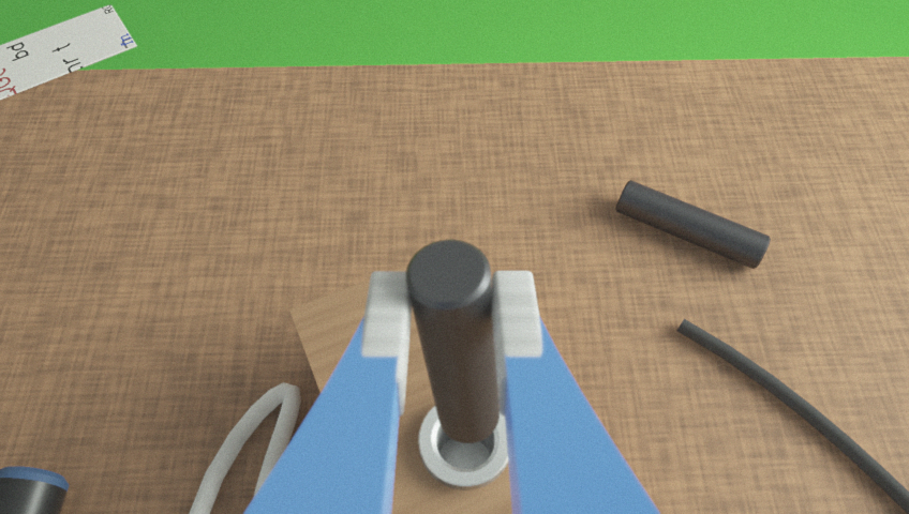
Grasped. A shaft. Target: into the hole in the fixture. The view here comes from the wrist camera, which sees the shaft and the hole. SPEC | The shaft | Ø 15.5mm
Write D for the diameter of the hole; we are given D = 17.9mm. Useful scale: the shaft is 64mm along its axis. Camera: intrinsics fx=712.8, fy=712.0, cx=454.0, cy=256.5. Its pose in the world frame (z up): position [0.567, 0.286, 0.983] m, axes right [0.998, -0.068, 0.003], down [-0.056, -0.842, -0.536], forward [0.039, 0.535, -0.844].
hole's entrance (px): (465, 438)
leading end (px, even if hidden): (469, 415)
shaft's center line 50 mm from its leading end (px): (453, 311)
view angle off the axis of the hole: 18°
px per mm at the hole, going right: 3.3
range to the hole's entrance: 22.1 cm
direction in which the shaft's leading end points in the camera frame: [0.08, 0.59, 0.81]
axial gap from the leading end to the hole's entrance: 36.9 mm
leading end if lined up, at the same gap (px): (467, 392)
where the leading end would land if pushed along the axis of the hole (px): (466, 458)
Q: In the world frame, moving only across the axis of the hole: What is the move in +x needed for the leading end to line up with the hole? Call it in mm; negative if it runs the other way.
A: +0.1
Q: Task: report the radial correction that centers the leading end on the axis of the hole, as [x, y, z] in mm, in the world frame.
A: [0.1, 6.2, 0.0]
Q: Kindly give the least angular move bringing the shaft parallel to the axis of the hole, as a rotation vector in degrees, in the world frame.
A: [4, 4, 0]
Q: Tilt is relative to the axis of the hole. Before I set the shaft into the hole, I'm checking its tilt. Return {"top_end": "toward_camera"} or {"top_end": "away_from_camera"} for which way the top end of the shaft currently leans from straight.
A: {"top_end": "away_from_camera"}
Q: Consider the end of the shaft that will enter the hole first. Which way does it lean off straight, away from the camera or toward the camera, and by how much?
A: Toward the camera, 3°
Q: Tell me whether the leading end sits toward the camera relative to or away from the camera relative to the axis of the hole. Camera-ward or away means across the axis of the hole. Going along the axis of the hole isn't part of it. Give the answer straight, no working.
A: toward
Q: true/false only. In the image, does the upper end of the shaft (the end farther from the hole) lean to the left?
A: true
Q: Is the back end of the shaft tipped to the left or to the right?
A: left
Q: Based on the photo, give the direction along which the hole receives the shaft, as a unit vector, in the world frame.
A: [0.00, 0.00, -1.00]
